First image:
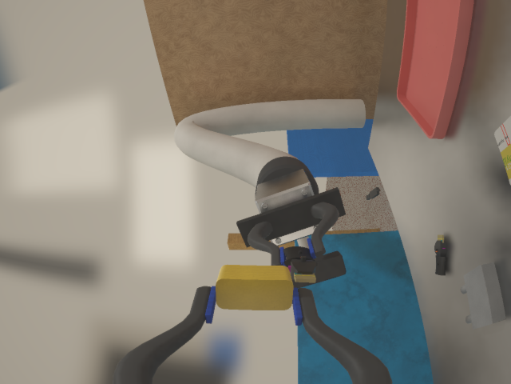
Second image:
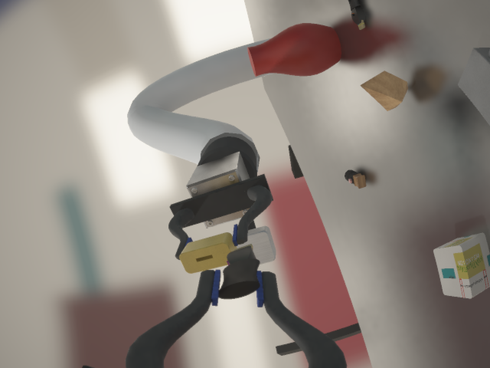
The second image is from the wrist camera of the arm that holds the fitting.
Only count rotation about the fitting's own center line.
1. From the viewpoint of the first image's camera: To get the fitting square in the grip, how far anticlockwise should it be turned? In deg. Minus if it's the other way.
24

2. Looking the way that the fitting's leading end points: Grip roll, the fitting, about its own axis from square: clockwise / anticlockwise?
Anticlockwise

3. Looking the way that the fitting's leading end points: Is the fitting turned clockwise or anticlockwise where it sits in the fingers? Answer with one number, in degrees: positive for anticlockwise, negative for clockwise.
24

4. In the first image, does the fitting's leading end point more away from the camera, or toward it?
Toward
